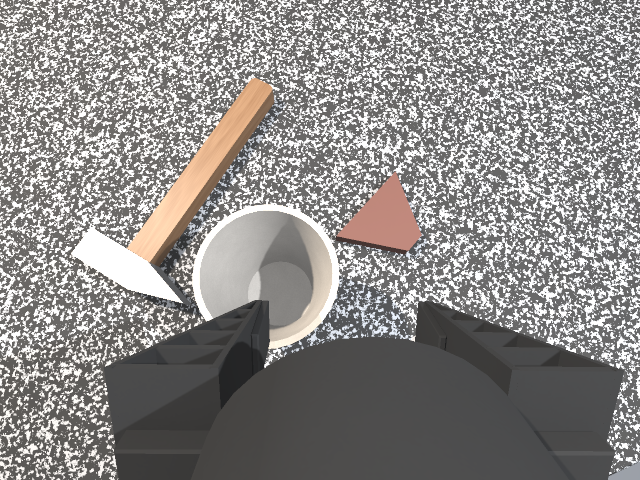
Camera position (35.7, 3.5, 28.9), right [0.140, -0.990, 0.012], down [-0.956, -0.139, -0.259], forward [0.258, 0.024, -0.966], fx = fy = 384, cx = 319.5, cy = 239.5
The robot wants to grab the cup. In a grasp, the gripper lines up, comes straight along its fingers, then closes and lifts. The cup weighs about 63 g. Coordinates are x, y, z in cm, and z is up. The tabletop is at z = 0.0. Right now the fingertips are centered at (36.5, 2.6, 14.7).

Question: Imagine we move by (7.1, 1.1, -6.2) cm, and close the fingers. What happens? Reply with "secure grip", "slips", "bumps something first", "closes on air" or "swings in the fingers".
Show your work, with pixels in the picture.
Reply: Open fingertips: (284, 197) and (378, 198)
Their height above the table: 8.6 cm
Way in: a finger hits the cup at (283, 212).
Answer: bumps something first
